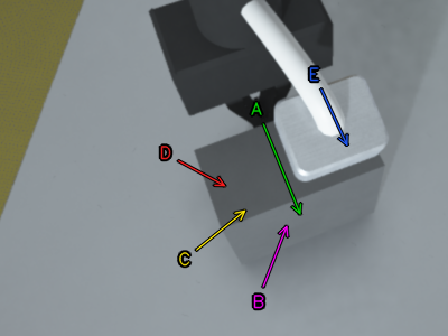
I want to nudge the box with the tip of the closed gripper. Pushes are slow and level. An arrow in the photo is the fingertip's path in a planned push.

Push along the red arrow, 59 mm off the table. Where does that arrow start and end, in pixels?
From (178, 160) to (224, 185)

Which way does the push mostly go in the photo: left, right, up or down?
right

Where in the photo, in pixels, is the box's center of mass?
(292, 184)

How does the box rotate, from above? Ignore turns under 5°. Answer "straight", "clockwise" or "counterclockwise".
counterclockwise
